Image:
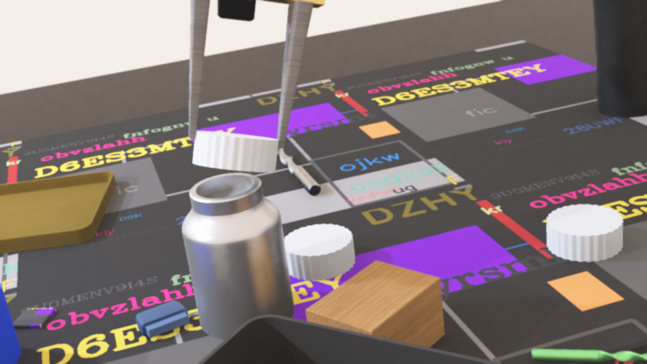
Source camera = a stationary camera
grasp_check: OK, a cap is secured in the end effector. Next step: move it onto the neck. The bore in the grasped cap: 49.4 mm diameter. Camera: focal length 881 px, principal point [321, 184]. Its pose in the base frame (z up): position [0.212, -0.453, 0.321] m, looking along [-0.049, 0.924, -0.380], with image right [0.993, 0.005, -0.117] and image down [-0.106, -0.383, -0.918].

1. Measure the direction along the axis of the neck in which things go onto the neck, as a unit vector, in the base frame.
[0.00, 0.00, -1.00]

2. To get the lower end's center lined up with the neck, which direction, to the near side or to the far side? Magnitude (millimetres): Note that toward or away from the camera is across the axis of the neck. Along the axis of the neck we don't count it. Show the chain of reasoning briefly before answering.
Lower end at [234, 167], neck at [225, 186]
Gap along the axis ≈ 13.5 mm
Pushed straight on, it lands at [237, 185]
Its miss has a component of 1.3 px to the near side
Scale that way ≈ 0.55 px/mm
Offset = 1.3 / 0.55 = 2.4 mm
Final answer: far side, 2.4 mm

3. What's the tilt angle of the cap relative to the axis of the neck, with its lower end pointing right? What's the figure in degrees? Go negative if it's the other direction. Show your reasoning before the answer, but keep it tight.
Lower end at [234, 167]
20 mm back along its center line: [237, 137]
If it were straight, that would be at [229, 138]
The difference has a component of 8.1 px right
At about 1.52 px/mm, that's 8.1 / 1.52 = 5.3 mm
Its top leans asin(5.3 / 20) = 15° that way, so its lower end points left
Final answer: -15

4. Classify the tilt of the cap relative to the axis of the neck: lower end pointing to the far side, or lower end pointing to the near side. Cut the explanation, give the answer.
near side

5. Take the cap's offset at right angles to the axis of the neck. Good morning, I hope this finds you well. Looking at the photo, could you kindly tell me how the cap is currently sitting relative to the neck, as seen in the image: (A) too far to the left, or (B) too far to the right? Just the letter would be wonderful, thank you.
B

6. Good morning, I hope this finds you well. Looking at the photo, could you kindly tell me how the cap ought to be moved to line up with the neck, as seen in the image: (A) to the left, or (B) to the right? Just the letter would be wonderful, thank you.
A

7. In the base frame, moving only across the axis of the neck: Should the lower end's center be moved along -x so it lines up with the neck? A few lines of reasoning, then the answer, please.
Move right ≈ -8.0 mm, along [0.99, 0.16, 0.00]
Move to the far side ≈ 2.4 mm, along [-0.16, 0.99, 0.00]
x: -8.0 × 0.99 + 2.4 × -0.16 = -8.3 mm
Final answer: yes

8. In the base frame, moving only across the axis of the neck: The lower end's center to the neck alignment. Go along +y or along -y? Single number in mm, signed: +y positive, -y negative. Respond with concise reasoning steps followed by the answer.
Move right ≈ -8.0 mm, along [0.99, 0.16, 0.00]
Move to the far side ≈ 2.4 mm, along [-0.16, 0.99, 0.00]
y: -8.0 × 0.16 + 2.4 × 0.99 = 1.1 mm
Final answer: 1.1

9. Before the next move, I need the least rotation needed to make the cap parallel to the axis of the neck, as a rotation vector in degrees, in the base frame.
[18, -13, 0]

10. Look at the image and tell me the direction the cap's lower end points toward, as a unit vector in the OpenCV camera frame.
[-0.11, 0.99, 0.08]

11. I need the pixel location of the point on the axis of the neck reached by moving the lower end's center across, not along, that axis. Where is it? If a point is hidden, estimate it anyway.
[221, 167]
